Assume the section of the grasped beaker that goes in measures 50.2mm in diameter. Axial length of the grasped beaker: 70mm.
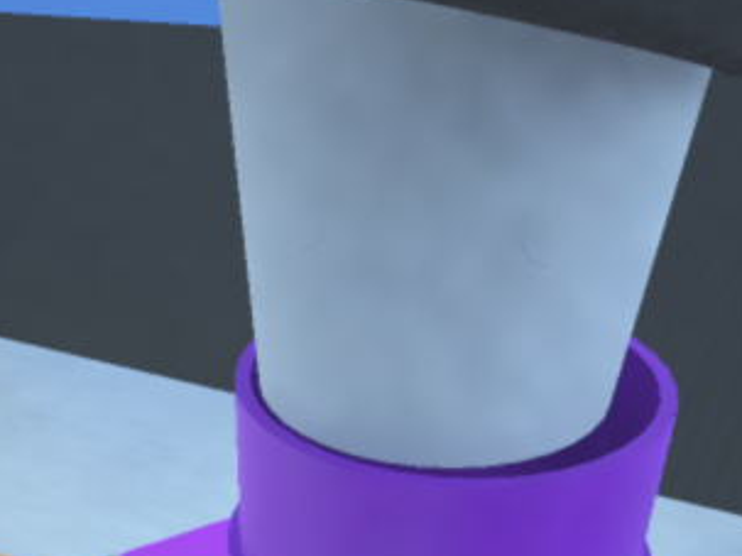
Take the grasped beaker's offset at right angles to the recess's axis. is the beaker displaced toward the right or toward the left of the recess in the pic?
toward the left
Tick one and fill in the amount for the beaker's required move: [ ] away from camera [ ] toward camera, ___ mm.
Away from camera, 2.8 mm
